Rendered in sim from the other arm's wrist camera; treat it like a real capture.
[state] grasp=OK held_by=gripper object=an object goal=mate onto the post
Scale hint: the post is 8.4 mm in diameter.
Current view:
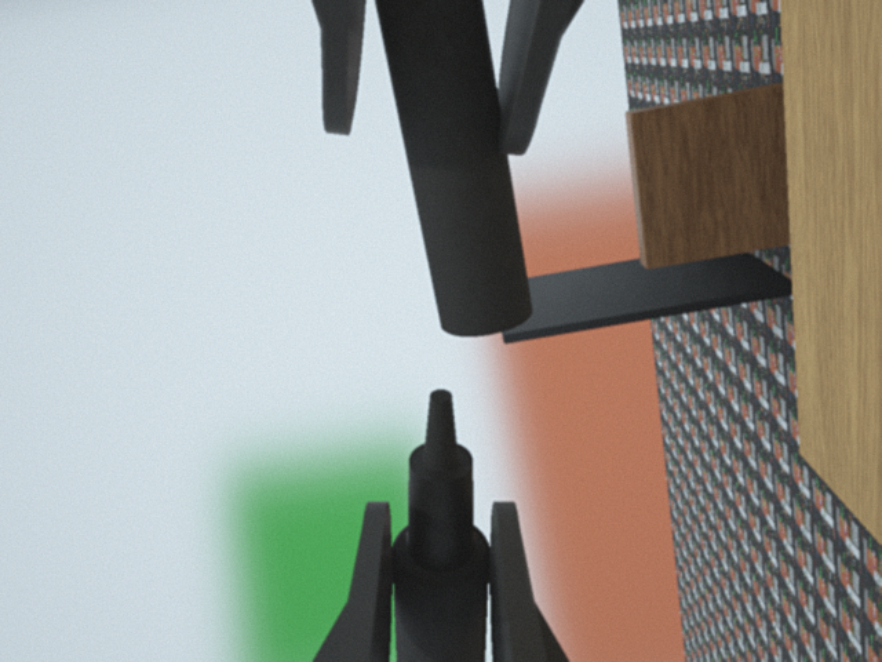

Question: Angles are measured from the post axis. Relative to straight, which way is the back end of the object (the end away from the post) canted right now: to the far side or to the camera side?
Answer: Far side
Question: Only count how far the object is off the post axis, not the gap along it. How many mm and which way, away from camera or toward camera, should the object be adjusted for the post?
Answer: 11.2 mm toward the camera.
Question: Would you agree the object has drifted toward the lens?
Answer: No
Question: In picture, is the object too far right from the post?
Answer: Yes
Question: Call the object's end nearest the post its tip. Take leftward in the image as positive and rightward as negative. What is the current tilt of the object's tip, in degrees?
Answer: -11°
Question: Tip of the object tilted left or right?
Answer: Right
